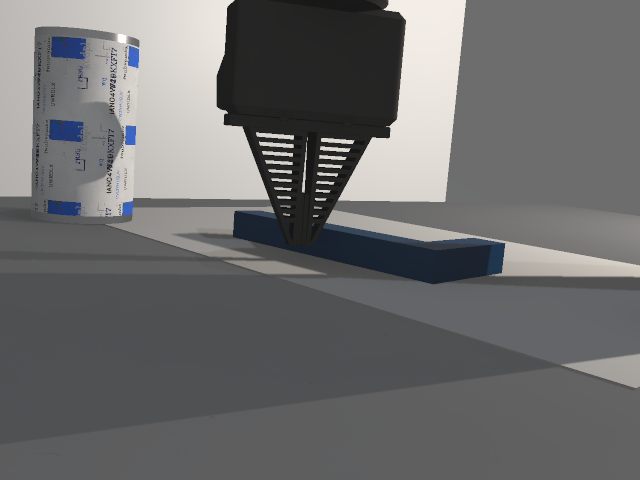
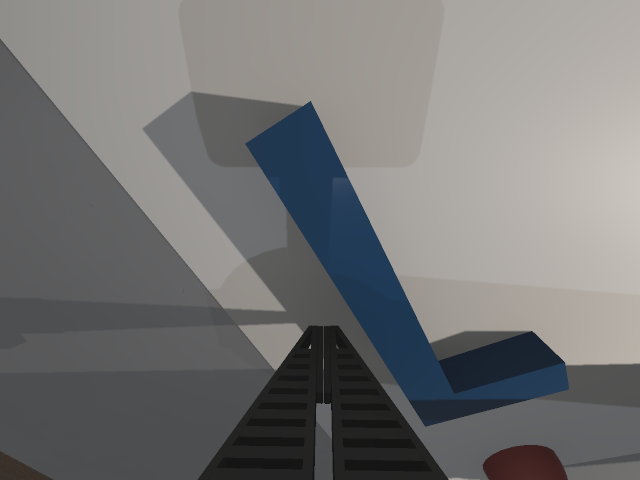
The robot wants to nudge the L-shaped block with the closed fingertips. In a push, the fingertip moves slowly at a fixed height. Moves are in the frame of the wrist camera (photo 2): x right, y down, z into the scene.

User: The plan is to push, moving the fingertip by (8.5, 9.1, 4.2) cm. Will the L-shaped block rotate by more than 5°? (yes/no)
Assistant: no

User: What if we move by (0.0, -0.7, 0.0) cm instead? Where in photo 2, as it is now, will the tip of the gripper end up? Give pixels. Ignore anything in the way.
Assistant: (323, 316)

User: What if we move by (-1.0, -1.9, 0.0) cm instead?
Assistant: (300, 289)

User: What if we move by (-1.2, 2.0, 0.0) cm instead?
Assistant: (296, 376)

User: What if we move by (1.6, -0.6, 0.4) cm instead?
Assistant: (357, 315)
